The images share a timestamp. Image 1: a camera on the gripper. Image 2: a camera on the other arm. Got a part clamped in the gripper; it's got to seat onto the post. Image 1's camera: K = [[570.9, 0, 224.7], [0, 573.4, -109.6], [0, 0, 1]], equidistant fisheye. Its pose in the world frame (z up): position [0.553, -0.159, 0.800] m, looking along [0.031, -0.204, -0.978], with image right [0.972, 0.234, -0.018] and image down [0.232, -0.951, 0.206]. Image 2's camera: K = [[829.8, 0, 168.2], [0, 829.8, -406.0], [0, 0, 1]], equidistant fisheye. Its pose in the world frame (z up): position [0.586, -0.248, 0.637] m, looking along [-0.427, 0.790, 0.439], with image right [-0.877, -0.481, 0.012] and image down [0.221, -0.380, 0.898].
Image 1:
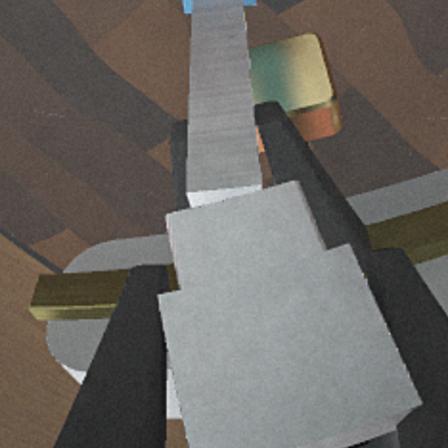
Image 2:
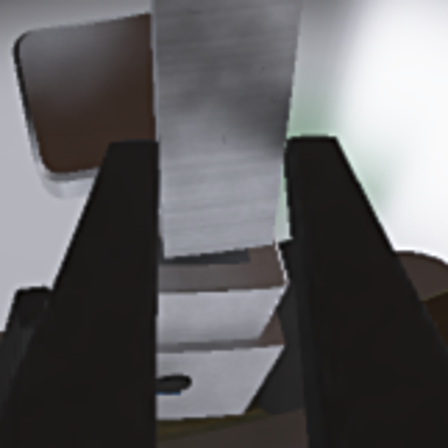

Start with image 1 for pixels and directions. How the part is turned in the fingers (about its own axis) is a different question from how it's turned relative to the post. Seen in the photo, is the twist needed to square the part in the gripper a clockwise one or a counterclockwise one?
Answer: It's a clockwise twist.

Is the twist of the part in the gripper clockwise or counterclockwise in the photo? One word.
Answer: counterclockwise

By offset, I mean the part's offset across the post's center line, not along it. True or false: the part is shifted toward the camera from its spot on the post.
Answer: True

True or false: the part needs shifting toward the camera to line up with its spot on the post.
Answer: False

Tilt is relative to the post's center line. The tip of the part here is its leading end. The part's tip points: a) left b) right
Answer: a

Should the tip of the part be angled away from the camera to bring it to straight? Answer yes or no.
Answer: yes

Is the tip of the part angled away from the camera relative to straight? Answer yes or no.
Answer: no
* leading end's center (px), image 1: x=236, y=217
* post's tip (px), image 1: x=225, y=196
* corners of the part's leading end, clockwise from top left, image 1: x=163, y=213, x=298, y=177, x=302, y=219, x=180, y=251
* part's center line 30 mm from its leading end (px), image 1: x=295, y=401
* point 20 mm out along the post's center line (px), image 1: x=229, y=307
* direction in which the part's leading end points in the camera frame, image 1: [-0.22, -0.41, 0.89]
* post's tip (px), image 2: x=215, y=236
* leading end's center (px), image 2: x=196, y=250
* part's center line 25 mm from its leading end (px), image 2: x=162, y=342
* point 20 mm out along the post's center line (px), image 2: x=212, y=308
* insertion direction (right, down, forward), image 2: [-0.02, -0.97, -0.26]
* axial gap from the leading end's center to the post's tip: 5.5 mm
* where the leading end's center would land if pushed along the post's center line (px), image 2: x=197, y=227
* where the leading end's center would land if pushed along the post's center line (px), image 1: x=235, y=189
